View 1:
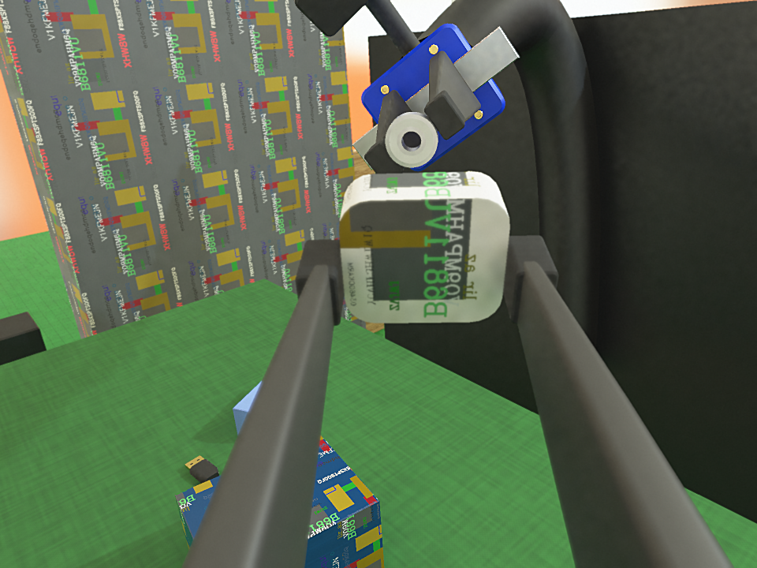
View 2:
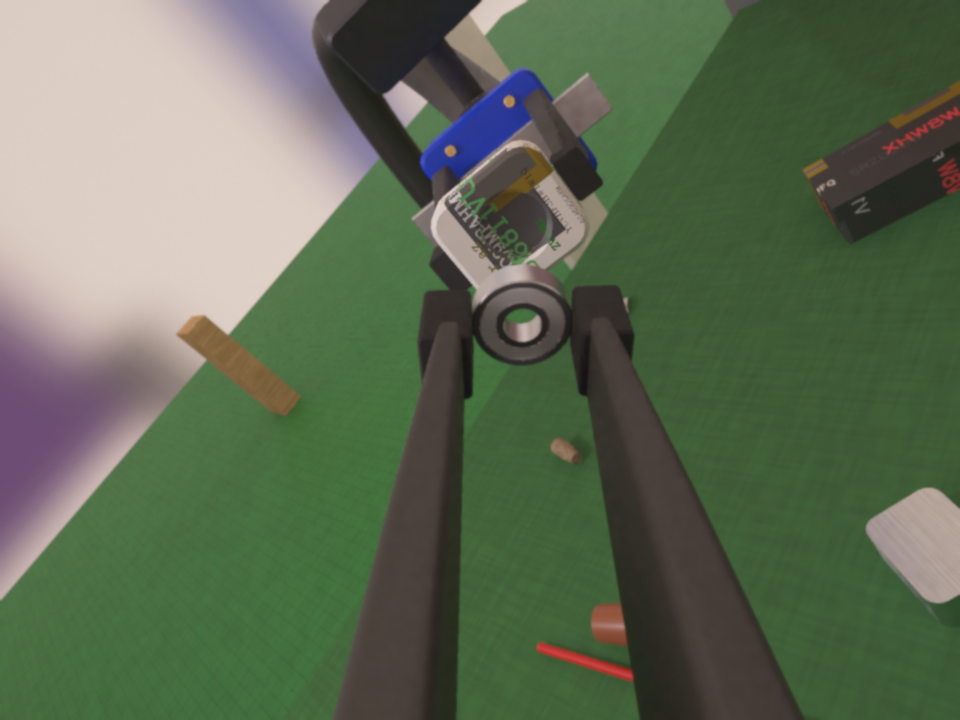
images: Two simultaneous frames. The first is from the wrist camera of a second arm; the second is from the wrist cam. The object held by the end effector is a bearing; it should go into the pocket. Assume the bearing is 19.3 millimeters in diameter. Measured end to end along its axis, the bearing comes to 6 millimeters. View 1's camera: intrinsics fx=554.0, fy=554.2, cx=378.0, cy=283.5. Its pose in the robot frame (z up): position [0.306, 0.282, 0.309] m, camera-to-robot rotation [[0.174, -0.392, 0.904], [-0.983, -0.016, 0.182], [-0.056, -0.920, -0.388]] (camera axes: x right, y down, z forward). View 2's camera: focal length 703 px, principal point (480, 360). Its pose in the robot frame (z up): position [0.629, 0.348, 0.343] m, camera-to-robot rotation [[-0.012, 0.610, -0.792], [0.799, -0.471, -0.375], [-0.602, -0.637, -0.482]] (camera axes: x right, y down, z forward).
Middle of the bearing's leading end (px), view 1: (411, 141)
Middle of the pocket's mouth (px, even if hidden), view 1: (416, 234)
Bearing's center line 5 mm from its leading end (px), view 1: (412, 138)
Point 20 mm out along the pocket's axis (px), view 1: (414, 200)
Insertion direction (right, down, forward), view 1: [-0.03, 0.56, -0.83]
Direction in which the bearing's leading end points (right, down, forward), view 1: [-0.13, 0.42, -0.90]
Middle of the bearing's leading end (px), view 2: (520, 308)
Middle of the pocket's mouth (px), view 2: (514, 227)
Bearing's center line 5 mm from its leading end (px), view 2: (522, 321)
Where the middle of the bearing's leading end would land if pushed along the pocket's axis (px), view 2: (514, 227)
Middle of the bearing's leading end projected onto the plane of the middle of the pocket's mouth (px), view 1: (416, 234)
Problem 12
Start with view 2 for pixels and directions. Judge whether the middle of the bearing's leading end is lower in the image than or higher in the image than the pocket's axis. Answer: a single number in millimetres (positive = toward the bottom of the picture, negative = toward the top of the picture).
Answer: 0.0
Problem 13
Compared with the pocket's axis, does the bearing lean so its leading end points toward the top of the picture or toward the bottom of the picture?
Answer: Up
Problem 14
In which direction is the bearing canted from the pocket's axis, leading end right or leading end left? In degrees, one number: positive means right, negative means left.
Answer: -1
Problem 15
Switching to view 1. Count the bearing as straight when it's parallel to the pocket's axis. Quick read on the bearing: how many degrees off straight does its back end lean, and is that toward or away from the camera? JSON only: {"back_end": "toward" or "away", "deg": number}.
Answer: {"back_end": "away", "deg": 9}
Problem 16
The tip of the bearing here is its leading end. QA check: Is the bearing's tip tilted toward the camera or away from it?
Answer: The tip is tilted 9° toward the camera.
